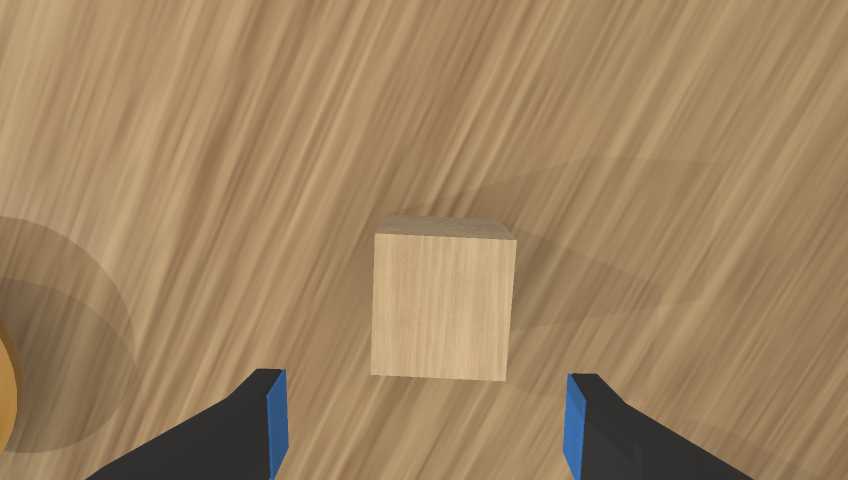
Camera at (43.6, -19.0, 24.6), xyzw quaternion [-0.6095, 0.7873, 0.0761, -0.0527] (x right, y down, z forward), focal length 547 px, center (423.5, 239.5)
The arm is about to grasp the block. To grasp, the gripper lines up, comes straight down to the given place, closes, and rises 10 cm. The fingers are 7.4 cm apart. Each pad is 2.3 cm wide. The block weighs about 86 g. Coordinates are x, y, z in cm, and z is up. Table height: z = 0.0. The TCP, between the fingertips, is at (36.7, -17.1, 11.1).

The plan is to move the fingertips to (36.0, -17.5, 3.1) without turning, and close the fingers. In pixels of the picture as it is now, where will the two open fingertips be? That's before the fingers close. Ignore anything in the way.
(349, 325) and (528, 328)

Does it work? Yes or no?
Yes
